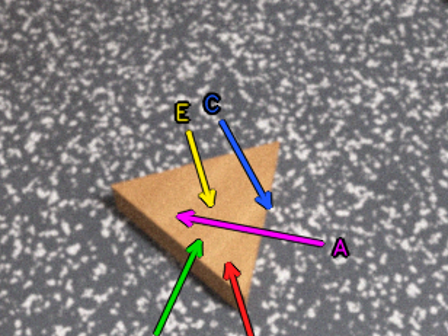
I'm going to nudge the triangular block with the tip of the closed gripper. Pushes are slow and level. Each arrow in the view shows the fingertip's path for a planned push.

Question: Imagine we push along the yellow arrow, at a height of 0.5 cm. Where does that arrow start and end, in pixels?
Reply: From (188, 132) to (210, 204)

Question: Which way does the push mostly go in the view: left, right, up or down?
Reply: down

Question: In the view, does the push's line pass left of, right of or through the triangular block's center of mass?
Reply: Through it

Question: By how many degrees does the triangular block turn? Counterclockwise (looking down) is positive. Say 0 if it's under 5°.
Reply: 0
